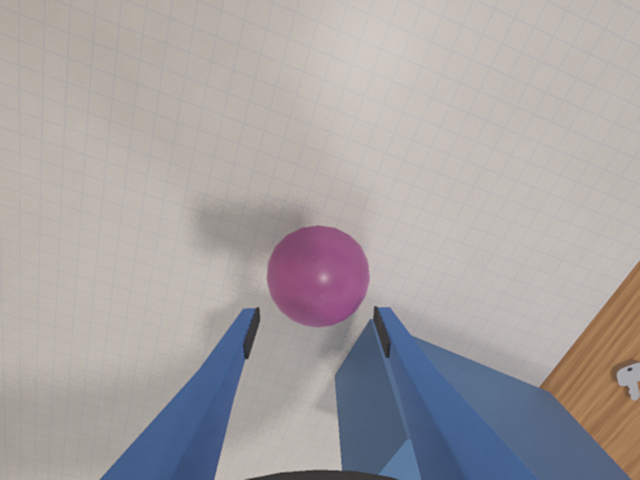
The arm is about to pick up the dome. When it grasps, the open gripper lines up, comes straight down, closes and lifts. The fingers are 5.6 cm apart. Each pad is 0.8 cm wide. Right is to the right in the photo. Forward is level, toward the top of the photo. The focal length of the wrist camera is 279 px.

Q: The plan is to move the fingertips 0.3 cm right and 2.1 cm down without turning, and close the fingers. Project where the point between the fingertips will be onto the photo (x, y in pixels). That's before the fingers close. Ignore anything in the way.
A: [322, 291]

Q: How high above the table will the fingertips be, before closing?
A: 2.0 cm

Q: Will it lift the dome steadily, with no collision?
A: No

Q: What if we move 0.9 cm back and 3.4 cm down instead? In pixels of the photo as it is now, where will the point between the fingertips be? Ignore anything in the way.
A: [316, 293]

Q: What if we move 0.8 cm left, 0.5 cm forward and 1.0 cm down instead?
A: [302, 293]

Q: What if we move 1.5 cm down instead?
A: [316, 296]
